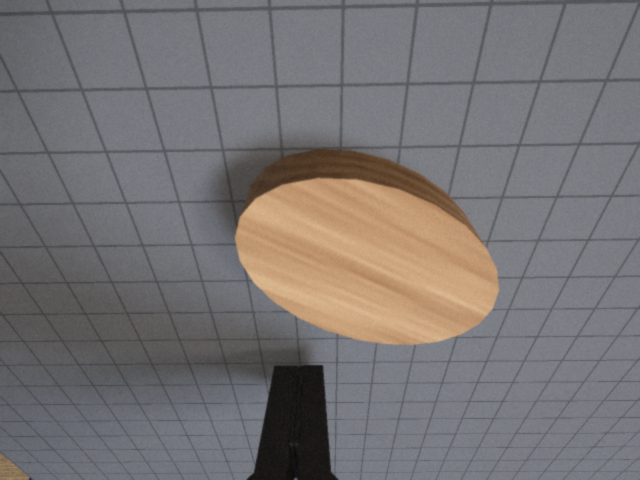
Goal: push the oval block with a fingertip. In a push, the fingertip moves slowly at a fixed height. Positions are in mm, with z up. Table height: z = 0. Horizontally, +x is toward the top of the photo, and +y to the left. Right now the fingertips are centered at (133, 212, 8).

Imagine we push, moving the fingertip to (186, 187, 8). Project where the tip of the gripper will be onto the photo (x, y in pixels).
(386, 274)

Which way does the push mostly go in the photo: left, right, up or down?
up

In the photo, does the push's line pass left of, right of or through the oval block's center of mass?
Right of it

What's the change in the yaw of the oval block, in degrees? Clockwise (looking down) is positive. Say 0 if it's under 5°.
-31

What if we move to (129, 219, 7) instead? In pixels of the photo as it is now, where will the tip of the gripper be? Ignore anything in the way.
(282, 390)

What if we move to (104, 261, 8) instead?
(184, 425)
